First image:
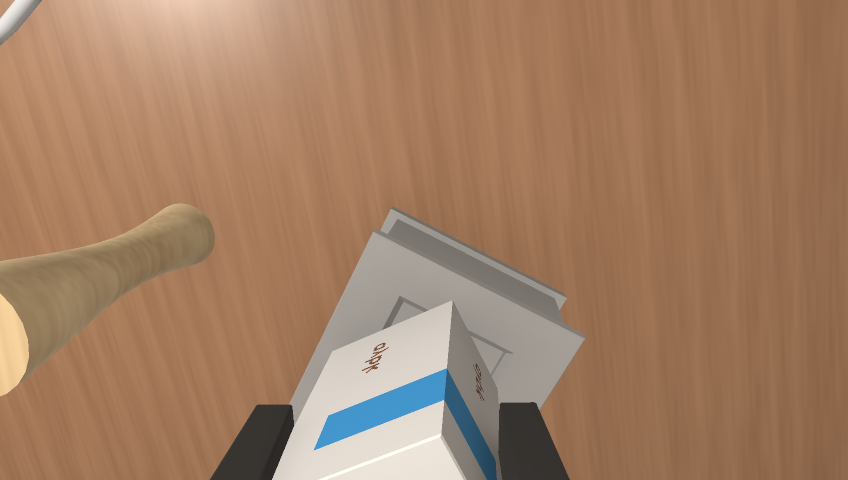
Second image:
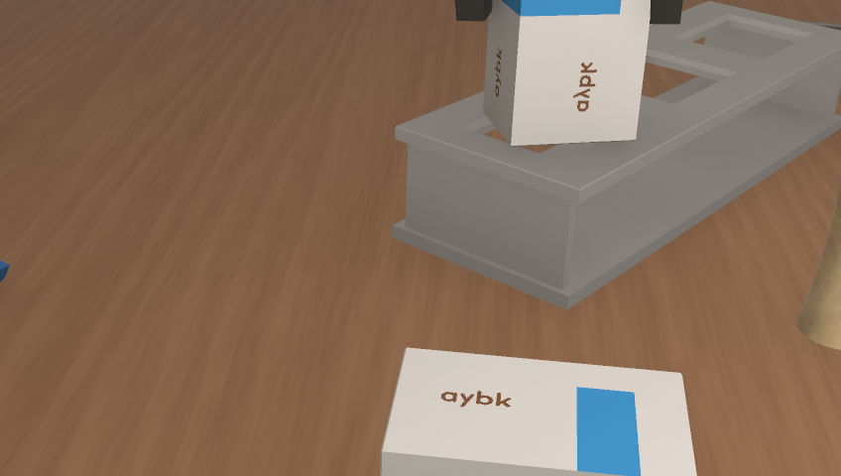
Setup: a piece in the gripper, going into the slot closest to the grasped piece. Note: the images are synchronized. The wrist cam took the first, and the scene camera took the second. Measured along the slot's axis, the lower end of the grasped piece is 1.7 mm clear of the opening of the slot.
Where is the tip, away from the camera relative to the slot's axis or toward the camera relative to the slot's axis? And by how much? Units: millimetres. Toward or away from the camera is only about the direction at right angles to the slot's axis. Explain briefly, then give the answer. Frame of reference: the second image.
The second image: tip at (557, 126), slot at (553, 123)
The first image: tip at (414, 369), slot at (422, 387)
Let g be the gap along the axis, d the offset away from the second image's camera, and s the offset to the right in the second image
s ≈ 1.3 mm
In the second image it looks -0.9 mm out along the axis: 0.93 g + 0.36 d = -0.9
In the first image it looks -4.7 mm out along the axis: 0.49 g + 0.84 d + 0.23 s = -4.7
Solving: g = 1.7 mm, d = -7.0 mm
Final answer: 7.0 mm toward

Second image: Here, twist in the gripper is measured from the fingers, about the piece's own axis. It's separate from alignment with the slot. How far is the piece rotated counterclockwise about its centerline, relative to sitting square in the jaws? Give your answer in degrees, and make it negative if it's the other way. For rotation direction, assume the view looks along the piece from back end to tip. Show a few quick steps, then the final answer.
Across its tip, its midline runs from (496, 129) to (617, 124)
Square in the fingers, that would run from (494, 120) to (621, 133)
So it's rolled about 25° counterclockwise
Final answer: 25

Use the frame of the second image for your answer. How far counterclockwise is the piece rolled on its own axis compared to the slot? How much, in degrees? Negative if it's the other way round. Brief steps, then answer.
Across its tip, its midline runs from (496, 129) to (617, 124)
Matched to the slot, that would run from (520, 142) to (591, 112)
So it's rolled about 37° clockwise
Final answer: -37

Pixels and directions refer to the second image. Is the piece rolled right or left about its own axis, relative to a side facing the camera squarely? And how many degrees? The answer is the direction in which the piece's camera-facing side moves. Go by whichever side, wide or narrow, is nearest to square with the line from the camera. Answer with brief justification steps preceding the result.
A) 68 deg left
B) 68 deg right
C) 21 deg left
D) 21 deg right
Across its tip, its midline runs from (496, 129) to (617, 124)
Square to the camera, that would run from (493, 122) to (621, 131)
So it's rolled about 21° right
Final answer: D

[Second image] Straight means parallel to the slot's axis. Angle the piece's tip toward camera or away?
away

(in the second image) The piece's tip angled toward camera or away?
toward
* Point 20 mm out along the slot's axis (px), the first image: (414, 426)
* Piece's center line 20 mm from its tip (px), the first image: (407, 408)
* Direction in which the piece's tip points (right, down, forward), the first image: [0.08, -0.27, 0.96]
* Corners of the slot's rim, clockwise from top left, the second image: (469, 127), (547, 94), (634, 120), (560, 157)
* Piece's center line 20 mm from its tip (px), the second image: (563, 62)
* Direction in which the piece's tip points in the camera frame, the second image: [-0.03, 0.90, 0.43]
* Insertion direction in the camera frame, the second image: [-0.04, 0.89, 0.46]
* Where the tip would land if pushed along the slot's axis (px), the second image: (556, 132)
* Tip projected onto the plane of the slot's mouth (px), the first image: (415, 366)

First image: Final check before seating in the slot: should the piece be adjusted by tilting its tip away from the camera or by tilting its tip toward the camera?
It should be adjusted by tilting its tip 2° away from the camera.

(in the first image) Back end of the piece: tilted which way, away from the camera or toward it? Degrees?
Away from the camera, 2°
